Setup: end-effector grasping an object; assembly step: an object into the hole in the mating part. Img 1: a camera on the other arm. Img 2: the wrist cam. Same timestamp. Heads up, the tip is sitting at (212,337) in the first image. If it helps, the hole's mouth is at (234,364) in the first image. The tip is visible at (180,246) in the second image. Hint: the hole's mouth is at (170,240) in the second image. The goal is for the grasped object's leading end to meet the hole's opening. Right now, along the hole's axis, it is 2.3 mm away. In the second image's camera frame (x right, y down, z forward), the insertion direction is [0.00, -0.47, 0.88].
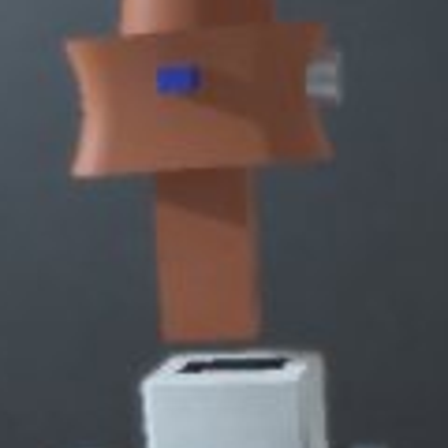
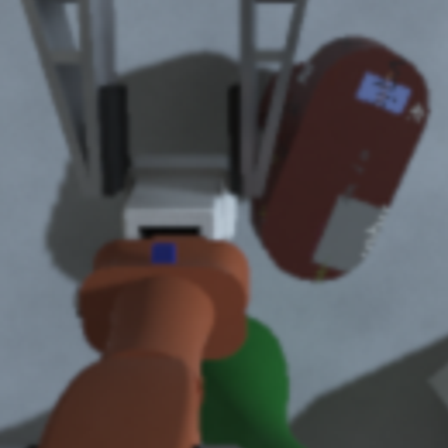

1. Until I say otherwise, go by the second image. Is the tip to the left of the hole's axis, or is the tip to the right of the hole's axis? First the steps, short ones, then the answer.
Tip at (180,246), hole at (170,240)
Gap along the axis ≈ 2.3 mm
Pushed straight in, it lands at (182,241)
Its miss has a component of 11.6 px right
Scale that way ≈ 7.3 px/mm
Offset = 11.6 / 7.3 = 1.6 mm
So: Right
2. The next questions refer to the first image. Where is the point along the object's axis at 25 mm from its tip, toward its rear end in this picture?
(197,21)
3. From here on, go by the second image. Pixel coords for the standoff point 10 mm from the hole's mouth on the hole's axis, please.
(163,265)
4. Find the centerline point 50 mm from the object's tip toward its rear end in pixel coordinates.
(138,414)
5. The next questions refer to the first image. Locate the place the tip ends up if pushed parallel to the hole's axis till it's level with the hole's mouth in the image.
(214,365)
